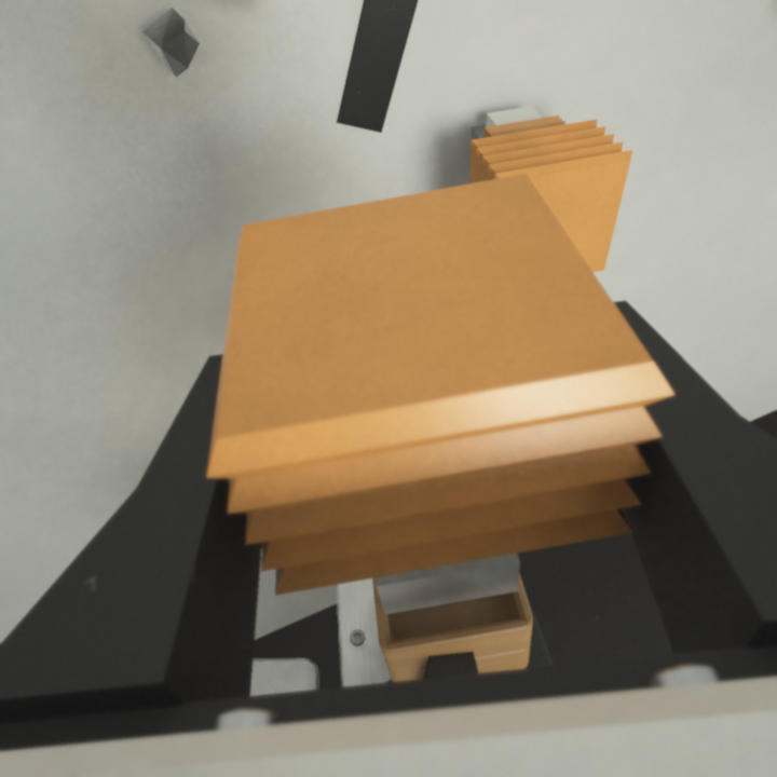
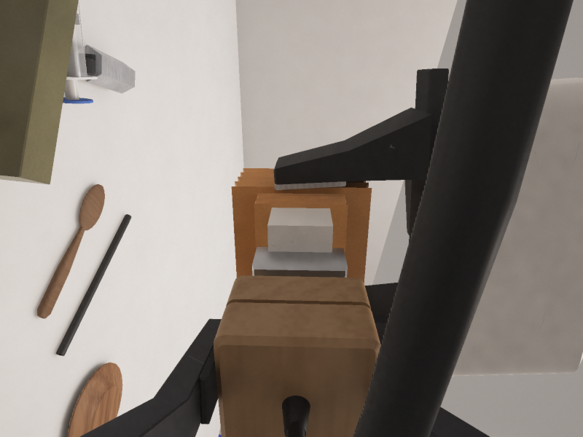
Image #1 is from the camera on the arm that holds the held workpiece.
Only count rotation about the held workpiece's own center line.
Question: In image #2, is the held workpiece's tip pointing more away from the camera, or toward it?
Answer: toward

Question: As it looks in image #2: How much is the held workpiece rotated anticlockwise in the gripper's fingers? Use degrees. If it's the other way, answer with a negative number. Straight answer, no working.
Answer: -4

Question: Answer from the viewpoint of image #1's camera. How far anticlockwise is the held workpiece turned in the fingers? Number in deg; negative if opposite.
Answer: 4

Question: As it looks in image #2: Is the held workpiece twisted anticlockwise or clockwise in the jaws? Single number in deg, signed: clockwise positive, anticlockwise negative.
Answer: 4
